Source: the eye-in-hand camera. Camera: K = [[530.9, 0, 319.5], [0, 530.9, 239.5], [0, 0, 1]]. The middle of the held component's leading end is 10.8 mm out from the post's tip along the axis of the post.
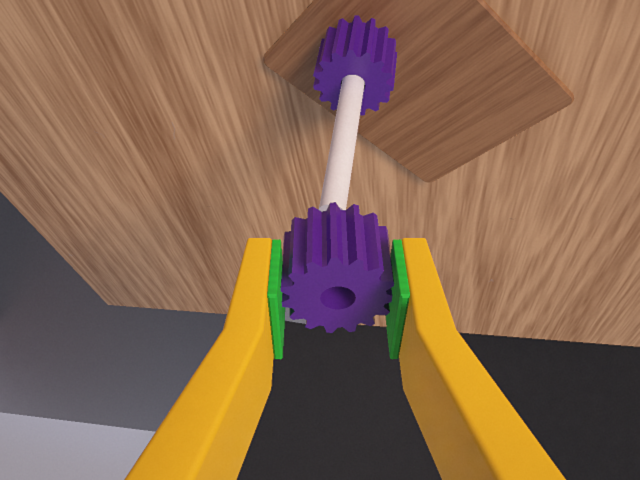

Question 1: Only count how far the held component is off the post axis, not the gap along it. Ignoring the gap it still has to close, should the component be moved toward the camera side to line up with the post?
No
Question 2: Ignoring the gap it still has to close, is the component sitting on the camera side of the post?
Yes
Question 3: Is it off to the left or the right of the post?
right
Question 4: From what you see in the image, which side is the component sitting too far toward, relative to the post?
The right
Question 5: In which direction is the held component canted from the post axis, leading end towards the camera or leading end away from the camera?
Away
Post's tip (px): [331, 212]
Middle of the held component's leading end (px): [336, 242]
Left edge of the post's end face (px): [318, 210]
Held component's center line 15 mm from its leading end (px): [337, 296]
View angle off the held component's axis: 45°
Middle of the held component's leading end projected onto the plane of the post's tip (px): [342, 203]
